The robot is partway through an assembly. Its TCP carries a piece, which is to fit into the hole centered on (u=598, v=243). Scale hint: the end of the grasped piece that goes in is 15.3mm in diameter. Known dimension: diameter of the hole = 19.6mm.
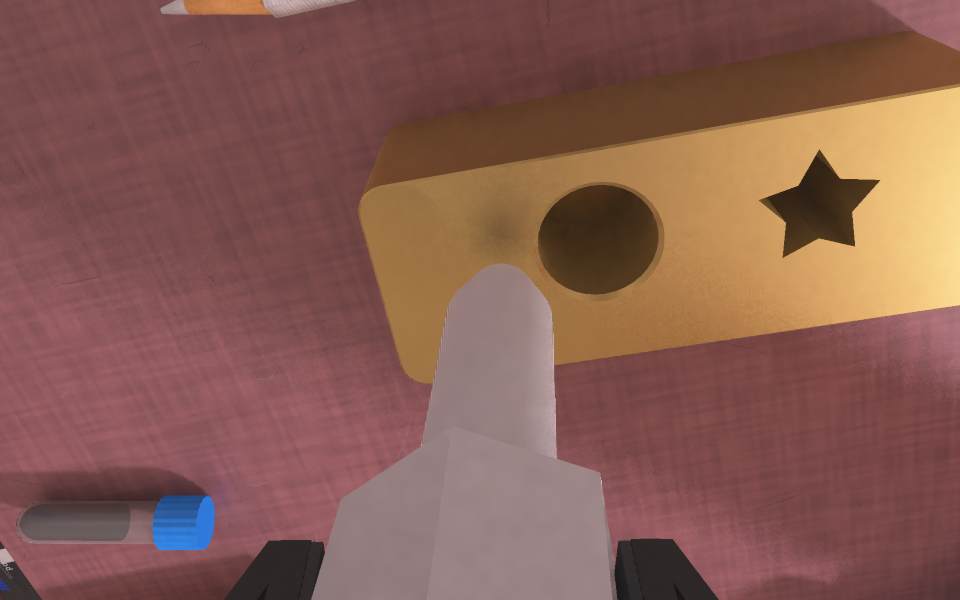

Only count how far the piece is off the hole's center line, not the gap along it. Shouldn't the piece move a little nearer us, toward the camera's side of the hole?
Yes
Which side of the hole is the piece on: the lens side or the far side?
the far side
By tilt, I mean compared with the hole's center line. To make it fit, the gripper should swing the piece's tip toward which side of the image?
Left
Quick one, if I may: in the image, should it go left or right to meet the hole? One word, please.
right
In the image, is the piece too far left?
Yes
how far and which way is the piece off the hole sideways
15.9 mm left
